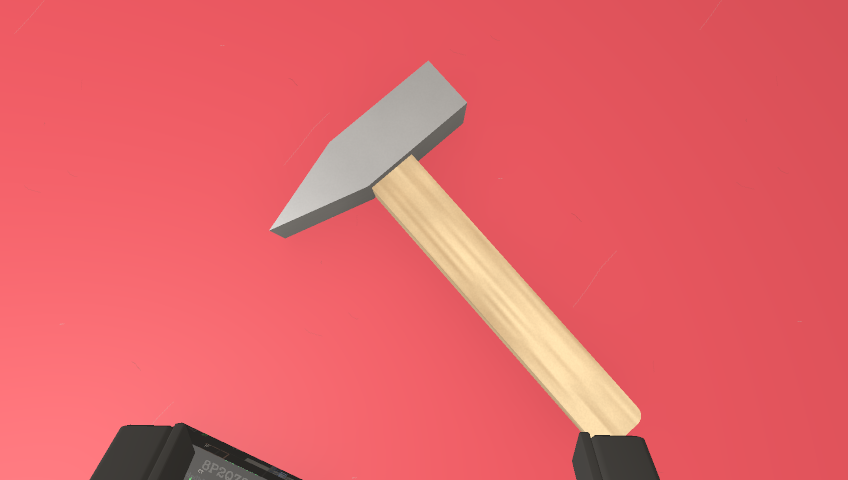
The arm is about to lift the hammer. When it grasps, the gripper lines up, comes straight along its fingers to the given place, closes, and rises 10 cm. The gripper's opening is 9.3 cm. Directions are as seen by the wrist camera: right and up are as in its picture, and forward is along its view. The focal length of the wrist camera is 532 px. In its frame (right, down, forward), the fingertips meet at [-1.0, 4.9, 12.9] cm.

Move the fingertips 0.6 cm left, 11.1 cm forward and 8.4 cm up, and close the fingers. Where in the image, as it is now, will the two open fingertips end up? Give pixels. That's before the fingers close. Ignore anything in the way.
[284, 158] and [490, 162]

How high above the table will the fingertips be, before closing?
1.7 cm

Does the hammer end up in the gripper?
No
